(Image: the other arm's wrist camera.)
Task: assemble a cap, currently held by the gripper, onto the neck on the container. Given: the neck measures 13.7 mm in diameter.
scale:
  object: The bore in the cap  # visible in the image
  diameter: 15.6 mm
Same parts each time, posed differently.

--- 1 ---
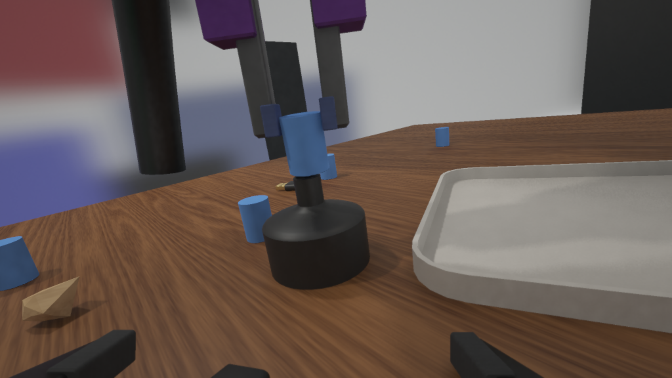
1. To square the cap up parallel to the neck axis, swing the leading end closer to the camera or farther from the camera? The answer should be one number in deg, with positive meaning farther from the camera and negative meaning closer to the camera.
-5

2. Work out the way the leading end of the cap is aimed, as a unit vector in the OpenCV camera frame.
[0.14, 0.93, 0.35]

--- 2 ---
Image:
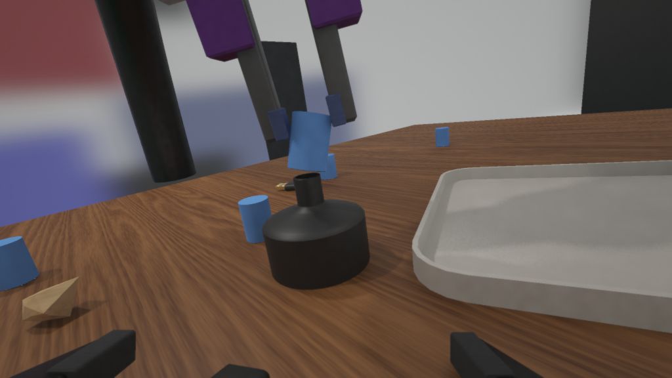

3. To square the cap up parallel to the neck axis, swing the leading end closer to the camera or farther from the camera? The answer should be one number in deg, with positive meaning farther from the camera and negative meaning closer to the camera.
6

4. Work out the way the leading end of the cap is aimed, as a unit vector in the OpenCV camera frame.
[-0.11, 0.98, 0.14]

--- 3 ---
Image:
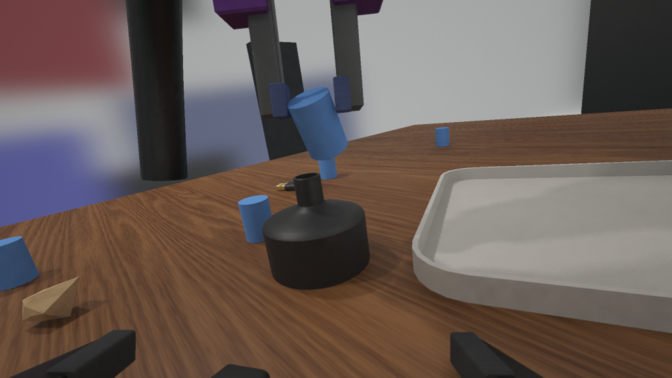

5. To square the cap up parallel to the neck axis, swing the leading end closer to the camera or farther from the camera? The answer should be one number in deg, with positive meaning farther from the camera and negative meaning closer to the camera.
-20

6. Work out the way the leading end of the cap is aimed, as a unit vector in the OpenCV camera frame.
[0.33, 0.75, 0.58]

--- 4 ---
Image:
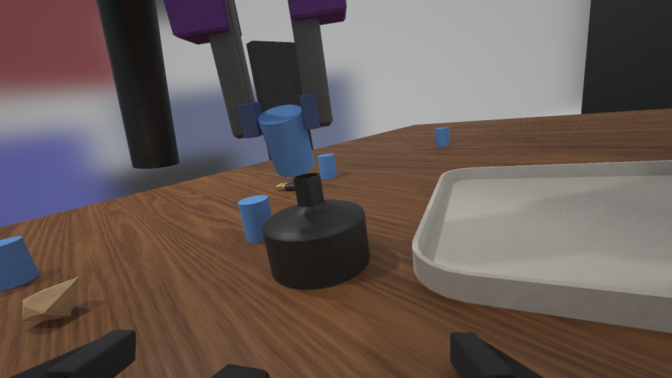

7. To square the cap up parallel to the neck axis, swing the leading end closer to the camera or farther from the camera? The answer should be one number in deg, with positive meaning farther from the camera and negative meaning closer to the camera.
-21

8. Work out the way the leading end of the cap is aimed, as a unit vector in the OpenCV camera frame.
[0.16, 0.78, 0.61]

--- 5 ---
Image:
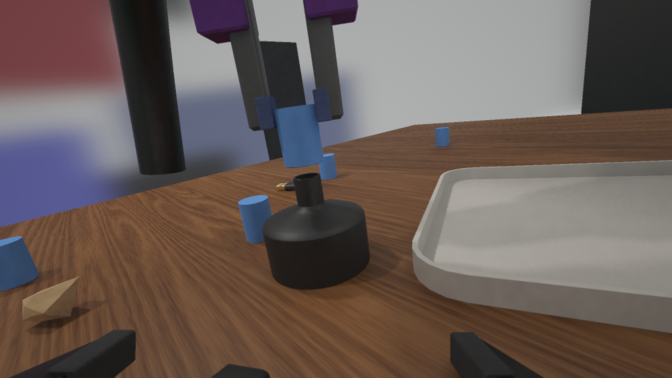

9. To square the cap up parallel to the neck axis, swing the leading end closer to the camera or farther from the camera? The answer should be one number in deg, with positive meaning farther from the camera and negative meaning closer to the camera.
0

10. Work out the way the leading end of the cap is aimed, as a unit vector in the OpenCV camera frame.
[0.14, 0.95, 0.27]

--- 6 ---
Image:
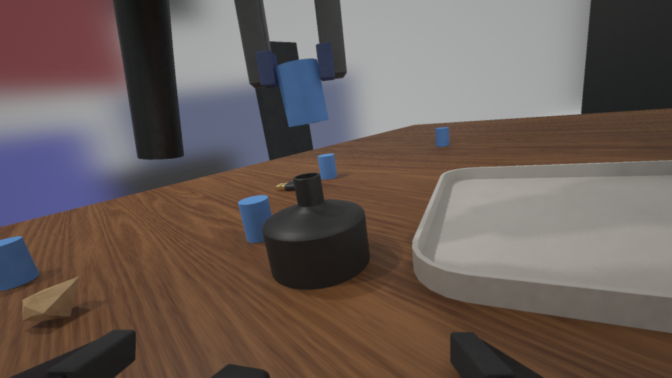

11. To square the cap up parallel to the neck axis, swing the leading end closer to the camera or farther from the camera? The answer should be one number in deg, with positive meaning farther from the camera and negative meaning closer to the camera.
1

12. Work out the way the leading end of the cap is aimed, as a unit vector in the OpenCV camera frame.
[0.19, 0.95, 0.26]

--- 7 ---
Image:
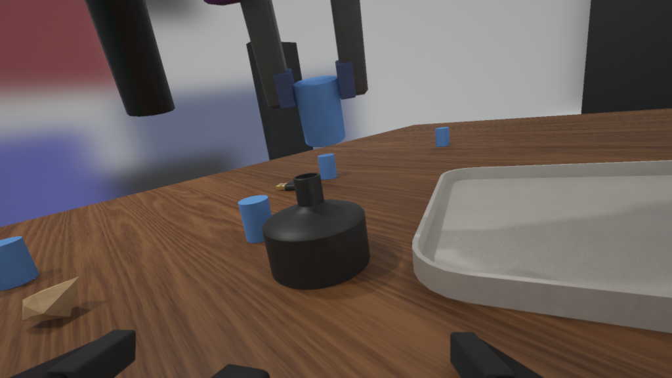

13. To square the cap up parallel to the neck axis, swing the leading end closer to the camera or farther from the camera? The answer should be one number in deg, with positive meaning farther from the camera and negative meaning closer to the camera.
-15

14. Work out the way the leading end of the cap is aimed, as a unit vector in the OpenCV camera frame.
[0.15, 0.85, 0.51]

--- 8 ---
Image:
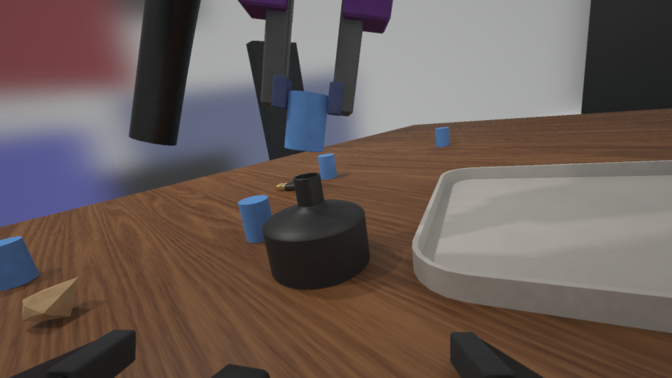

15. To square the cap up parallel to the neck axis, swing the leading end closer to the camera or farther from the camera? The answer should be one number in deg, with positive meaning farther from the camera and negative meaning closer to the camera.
2

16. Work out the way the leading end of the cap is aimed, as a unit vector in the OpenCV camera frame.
[-0.11, 0.97, 0.20]
